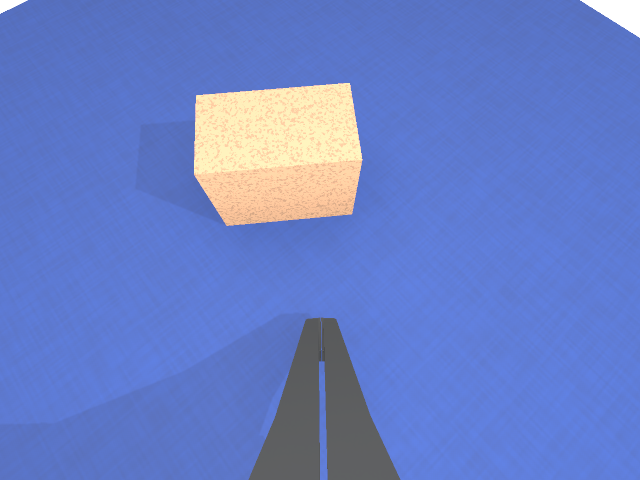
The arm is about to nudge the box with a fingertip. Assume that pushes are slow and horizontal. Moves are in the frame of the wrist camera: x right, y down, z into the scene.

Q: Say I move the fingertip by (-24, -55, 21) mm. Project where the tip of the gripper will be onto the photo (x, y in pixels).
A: (268, 193)

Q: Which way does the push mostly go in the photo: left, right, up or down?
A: up

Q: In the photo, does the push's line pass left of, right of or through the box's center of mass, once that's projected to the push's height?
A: Left of it

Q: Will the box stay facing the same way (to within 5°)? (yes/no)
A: no
